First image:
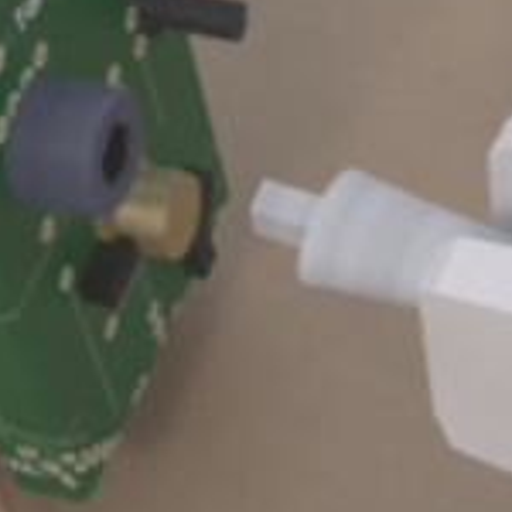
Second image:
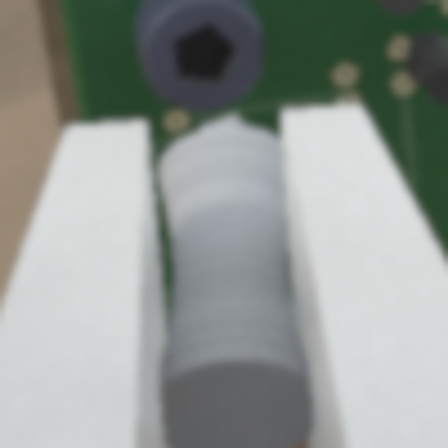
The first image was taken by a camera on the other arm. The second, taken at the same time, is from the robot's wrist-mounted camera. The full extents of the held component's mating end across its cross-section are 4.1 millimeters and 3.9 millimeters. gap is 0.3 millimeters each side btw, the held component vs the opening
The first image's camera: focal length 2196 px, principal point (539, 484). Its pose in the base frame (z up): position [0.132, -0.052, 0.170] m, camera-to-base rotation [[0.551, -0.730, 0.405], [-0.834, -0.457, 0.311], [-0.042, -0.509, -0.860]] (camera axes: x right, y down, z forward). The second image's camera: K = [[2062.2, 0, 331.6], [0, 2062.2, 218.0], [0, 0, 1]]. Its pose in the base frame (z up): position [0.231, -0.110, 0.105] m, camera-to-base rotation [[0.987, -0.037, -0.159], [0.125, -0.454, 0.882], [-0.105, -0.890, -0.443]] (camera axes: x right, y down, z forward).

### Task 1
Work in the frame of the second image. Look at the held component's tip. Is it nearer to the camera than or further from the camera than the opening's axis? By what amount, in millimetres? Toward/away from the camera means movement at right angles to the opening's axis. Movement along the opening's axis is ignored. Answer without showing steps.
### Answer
further, 2.4 mm
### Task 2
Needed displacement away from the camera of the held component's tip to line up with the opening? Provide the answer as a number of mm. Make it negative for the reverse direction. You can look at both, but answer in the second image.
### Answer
-2.4
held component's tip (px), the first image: (263, 204)
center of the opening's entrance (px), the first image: (117, 155)
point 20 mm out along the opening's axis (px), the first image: (379, 211)
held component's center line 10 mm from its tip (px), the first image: (388, 245)
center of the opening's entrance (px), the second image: (204, 56)
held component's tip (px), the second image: (228, 139)
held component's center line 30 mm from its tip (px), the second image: (233, 348)
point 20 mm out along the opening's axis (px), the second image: (237, 160)
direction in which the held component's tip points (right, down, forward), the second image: [-0.05, -0.44, 0.89]
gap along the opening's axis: 10.8 mm
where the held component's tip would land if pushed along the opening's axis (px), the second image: (210, 85)
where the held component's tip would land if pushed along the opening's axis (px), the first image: (124, 174)
